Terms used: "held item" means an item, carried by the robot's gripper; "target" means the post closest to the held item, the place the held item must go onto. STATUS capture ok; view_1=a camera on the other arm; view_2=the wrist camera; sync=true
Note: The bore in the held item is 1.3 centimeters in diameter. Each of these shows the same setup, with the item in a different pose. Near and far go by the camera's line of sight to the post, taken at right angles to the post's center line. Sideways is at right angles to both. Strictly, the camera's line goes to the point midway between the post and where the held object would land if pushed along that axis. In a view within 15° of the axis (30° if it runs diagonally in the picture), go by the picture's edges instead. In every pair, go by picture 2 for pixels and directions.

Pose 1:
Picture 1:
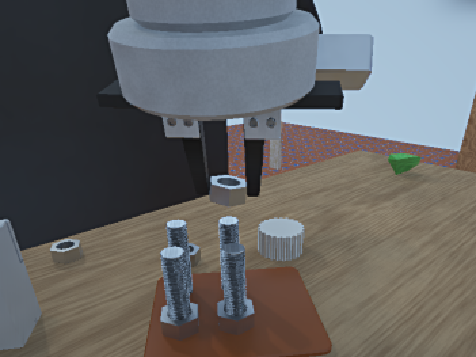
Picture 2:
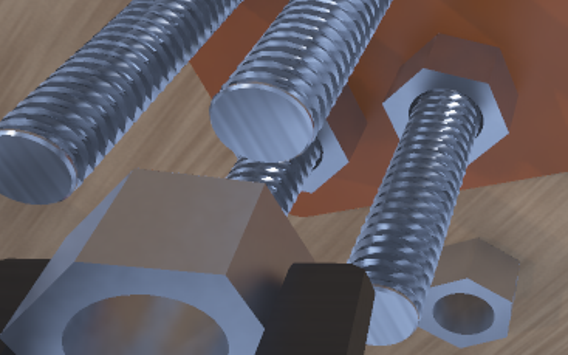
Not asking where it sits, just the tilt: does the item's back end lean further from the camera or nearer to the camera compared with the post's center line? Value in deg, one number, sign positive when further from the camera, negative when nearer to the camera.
-4
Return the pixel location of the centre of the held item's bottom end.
(196, 247)
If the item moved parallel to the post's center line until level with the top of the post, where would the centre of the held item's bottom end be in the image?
(263, 141)

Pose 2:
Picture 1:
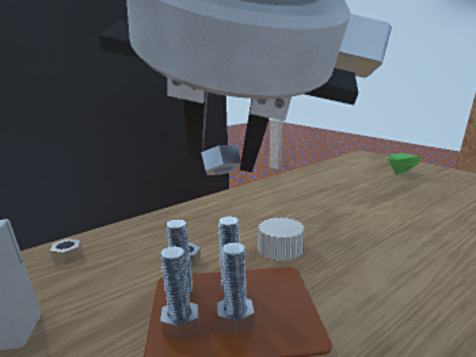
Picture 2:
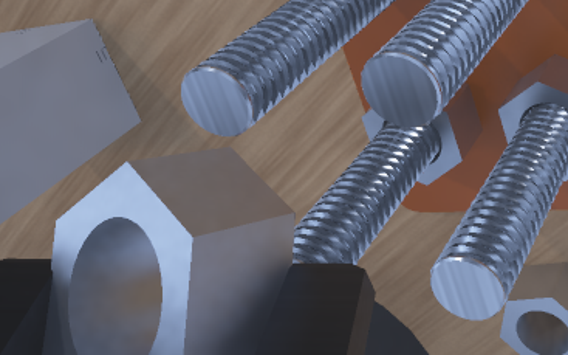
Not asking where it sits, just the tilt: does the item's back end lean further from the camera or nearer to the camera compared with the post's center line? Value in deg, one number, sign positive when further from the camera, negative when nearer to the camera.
-11
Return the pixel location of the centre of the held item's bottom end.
(224, 266)
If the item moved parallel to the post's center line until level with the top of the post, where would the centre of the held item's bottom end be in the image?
(388, 90)

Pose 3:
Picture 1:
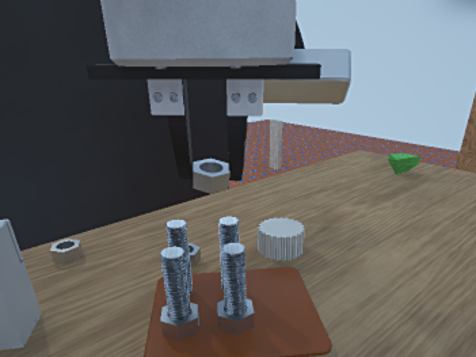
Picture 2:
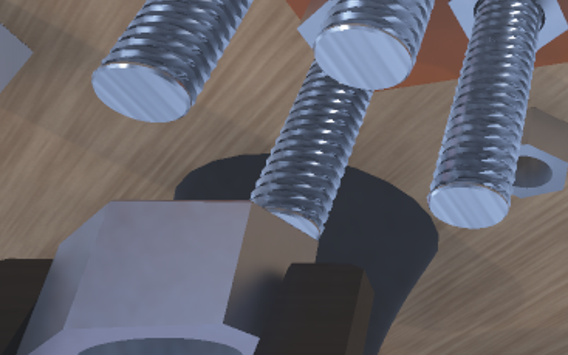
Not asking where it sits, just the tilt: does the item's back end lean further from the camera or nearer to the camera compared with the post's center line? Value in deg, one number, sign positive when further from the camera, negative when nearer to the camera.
4
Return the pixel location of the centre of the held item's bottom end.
(195, 239)
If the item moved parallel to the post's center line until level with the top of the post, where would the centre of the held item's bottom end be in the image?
(283, 61)

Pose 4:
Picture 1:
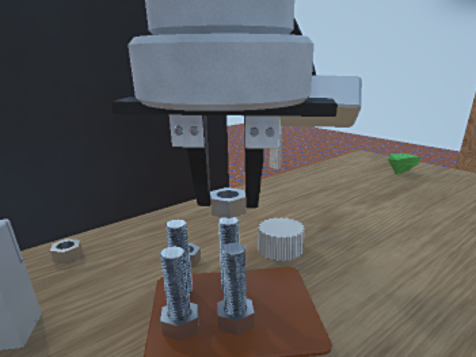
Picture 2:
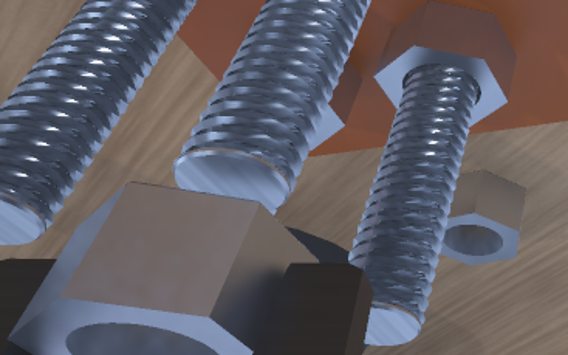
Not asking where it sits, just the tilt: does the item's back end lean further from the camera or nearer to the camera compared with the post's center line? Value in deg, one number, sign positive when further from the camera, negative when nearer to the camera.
0
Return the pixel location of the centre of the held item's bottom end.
(203, 242)
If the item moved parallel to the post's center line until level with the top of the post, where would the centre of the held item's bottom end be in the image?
(230, 186)

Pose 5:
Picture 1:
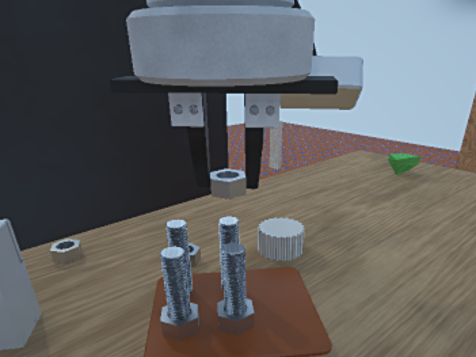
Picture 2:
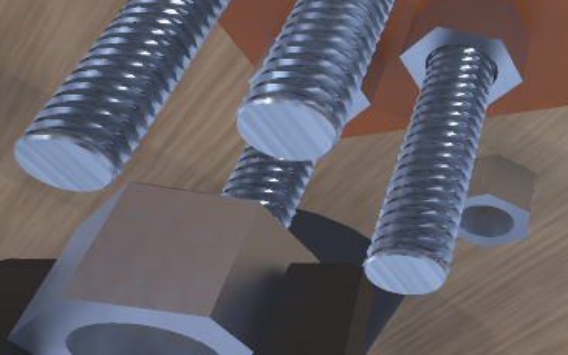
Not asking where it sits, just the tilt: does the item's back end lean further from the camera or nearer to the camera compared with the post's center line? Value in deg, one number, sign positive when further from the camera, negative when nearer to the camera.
1
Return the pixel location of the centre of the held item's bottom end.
(203, 242)
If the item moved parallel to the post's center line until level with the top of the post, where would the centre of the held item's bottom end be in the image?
(270, 108)
